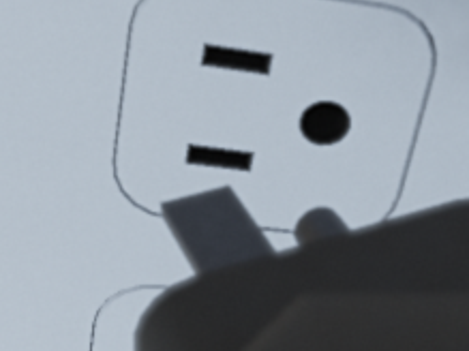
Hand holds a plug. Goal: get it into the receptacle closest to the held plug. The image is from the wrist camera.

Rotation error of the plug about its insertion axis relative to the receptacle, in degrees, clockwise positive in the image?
-14
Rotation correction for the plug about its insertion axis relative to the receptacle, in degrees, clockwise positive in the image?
+14
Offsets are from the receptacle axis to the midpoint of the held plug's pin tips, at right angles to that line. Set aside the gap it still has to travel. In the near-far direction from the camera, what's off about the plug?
It's too near the camera.
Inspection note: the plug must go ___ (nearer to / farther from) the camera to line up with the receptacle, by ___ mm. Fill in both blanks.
Farther from, 2 mm
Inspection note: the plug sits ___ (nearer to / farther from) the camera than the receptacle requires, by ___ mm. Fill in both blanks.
Nearer to, 2 mm
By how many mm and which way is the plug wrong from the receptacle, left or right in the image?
2 mm left
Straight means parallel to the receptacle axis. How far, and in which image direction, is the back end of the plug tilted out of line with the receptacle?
19° to the right
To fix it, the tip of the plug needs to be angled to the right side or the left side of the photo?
It needs to be angled to the right side.
